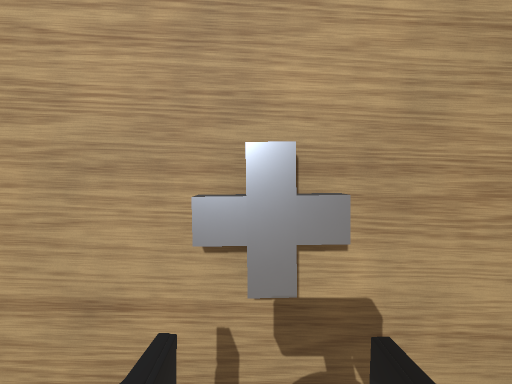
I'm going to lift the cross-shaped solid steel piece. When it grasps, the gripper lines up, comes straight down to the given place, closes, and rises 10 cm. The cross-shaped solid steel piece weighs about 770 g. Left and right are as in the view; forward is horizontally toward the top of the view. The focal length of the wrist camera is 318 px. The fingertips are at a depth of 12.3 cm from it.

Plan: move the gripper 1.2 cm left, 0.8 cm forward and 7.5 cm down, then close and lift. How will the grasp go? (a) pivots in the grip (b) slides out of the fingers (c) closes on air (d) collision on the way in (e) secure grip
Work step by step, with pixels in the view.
Open fingertips: (186, 278) and (307, 280)
Their height above the table: 0.9 cm
Way in: clear.
The fingers overlap it by 1.3 cm from their tips.
Width at the pads: 3.0 cm
Once gripped, the pads press on it about 5° from head-on.
Weight: about 770 g
Center of mass: (270, 218), 3.9 cm horizontally from the middle of where it's gripped
That's more twist than the pads can resist.
Answer: a
